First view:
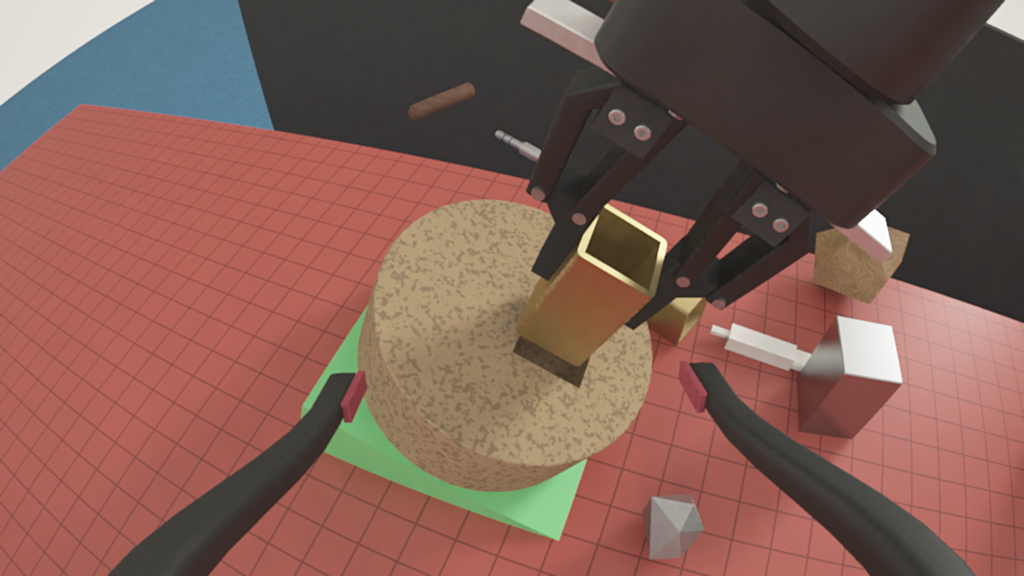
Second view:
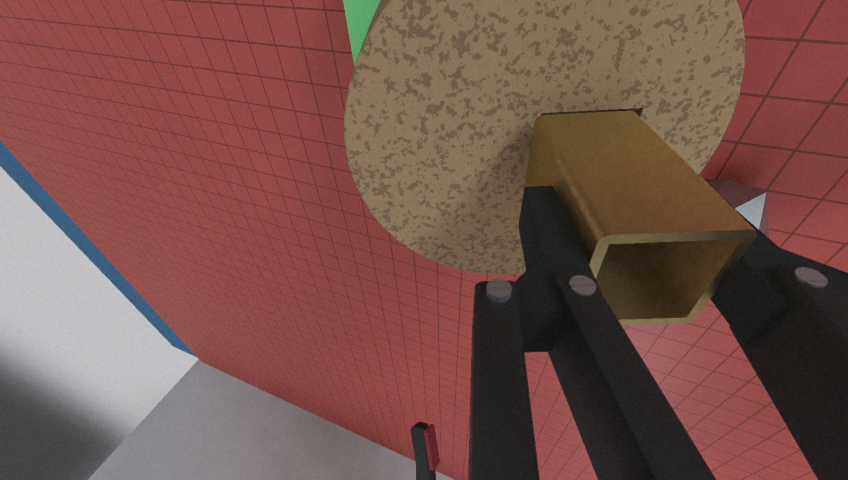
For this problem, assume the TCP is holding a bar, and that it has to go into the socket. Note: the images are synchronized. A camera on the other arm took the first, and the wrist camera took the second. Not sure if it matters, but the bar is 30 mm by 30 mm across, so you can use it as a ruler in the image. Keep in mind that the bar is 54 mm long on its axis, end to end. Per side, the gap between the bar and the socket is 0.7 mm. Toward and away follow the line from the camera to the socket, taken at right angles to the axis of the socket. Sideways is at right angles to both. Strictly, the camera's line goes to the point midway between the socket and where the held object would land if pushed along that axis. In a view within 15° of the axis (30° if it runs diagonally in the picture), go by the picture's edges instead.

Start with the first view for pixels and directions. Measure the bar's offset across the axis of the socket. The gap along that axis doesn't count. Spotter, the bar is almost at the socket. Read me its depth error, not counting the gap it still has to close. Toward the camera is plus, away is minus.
-1.8 mm

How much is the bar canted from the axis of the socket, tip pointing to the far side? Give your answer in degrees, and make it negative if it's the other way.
-1
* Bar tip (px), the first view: (558, 322)
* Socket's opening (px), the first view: (558, 340)
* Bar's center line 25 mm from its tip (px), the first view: (586, 290)
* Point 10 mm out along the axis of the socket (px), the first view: (568, 329)
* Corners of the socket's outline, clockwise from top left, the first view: (537, 295), (599, 330), (579, 388), (512, 351)
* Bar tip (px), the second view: (575, 157)
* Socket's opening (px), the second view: (580, 154)
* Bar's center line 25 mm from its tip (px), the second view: (603, 204)
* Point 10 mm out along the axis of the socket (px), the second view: (589, 171)
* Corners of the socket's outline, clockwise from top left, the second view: (541, 113), (643, 107), (613, 190), (527, 194)
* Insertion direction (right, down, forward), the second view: [-0.01, -0.69, 0.73]
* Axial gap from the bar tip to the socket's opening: 6.8 mm
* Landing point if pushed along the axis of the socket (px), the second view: (569, 147)
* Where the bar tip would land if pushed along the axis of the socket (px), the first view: (551, 330)
